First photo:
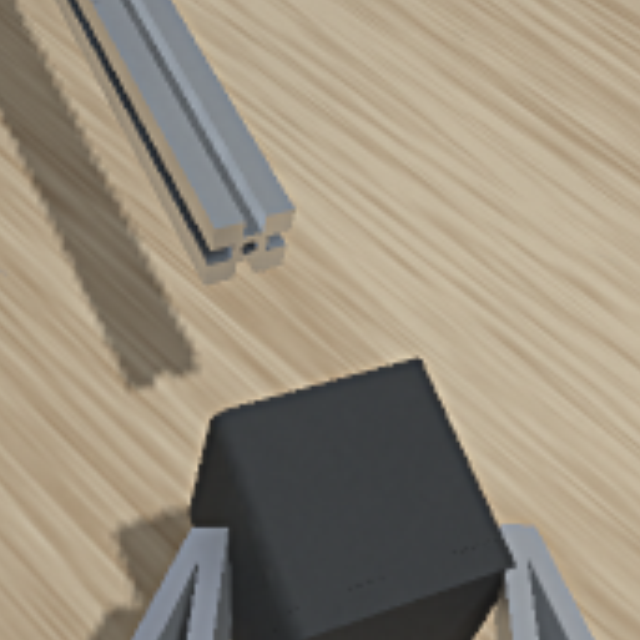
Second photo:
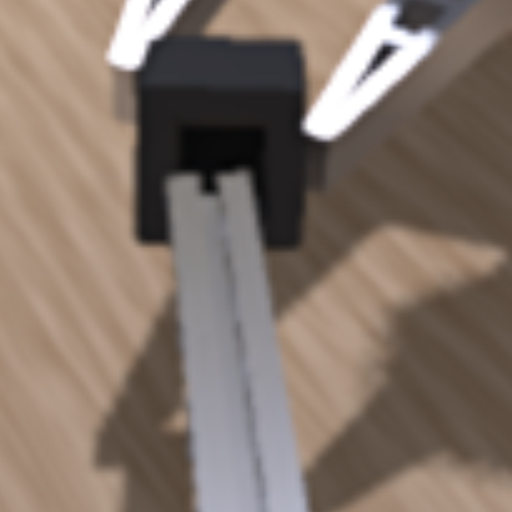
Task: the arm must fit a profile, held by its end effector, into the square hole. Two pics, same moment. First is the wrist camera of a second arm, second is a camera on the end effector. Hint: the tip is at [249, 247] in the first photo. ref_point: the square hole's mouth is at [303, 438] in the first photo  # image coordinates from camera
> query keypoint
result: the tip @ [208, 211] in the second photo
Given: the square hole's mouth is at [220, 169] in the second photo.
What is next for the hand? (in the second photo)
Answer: Swing the profile's rear end 4.4° left and 5.2° toward the camera, pivoting on its tip. Twist it 2.6° clockwise, as seen from its rear end. Shift the profile 1.4 mm right and 2.9 mm away from the camera. Then guide it straight in.
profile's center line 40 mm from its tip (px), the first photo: [125, 25]
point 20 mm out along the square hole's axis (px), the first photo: [244, 287]
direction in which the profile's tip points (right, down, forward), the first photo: [0.48, 0.66, -0.57]
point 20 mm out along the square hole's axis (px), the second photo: [219, 223]
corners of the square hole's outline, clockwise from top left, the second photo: [177, 126], [265, 129], [262, 210], [176, 208]
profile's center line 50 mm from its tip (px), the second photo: [237, 428]
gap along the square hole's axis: 23.2 mm
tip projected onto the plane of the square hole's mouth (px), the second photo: [211, 148]
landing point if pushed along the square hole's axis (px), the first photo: [320, 421]
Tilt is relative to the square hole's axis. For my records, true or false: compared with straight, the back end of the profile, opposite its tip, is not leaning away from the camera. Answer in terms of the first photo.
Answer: False
